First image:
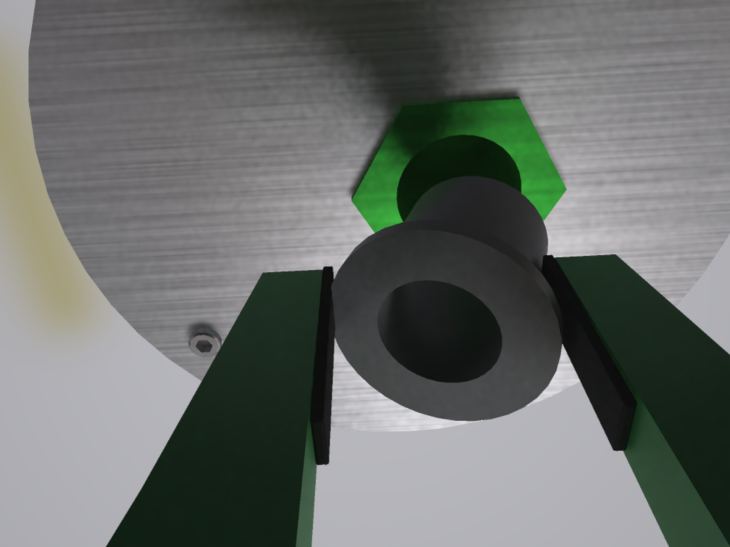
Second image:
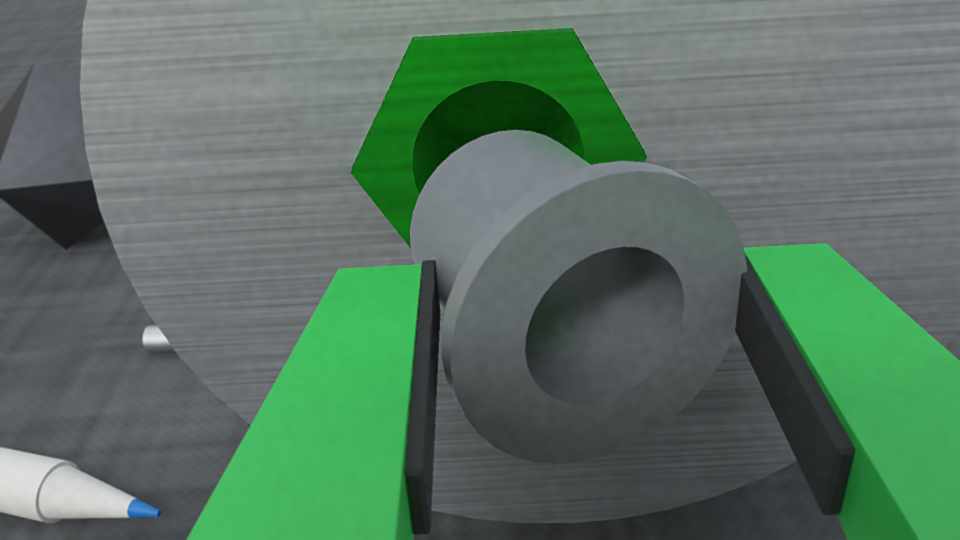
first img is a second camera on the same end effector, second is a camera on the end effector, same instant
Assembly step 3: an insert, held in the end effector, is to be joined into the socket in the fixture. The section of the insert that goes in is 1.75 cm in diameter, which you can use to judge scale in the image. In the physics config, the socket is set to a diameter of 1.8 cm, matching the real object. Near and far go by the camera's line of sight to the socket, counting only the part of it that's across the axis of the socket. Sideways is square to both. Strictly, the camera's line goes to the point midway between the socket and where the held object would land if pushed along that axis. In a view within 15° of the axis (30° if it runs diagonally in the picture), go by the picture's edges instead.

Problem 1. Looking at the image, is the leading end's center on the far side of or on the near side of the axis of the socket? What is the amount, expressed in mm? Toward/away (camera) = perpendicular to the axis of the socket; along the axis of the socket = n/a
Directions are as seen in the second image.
0.1 mm to the near side
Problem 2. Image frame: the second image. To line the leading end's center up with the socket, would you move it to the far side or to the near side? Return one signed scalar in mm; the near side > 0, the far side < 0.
-0.1
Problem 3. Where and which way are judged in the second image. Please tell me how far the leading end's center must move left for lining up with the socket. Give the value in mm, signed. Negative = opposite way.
0.0
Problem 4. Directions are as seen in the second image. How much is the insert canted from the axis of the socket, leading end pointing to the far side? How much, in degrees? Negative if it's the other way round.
1
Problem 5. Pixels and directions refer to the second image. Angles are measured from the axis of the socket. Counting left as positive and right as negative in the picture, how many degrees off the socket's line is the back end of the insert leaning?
-21°
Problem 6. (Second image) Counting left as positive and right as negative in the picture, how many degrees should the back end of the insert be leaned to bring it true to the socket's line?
21°
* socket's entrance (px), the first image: [458, 195]
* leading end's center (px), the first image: [475, 241]
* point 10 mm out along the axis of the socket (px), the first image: [470, 226]
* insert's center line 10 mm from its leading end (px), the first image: [457, 284]
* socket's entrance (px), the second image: [498, 164]
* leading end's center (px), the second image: [503, 224]
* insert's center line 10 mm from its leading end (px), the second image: [551, 272]
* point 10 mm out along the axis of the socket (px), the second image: [502, 207]
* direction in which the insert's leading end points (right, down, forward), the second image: [-0.36, -0.43, 0.82]
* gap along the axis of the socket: 13.7 mm
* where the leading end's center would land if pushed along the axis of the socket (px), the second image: [498, 163]
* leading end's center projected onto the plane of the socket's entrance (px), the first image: [459, 195]
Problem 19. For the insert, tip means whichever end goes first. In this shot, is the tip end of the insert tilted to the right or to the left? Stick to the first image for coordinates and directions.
It's tilted to the right.
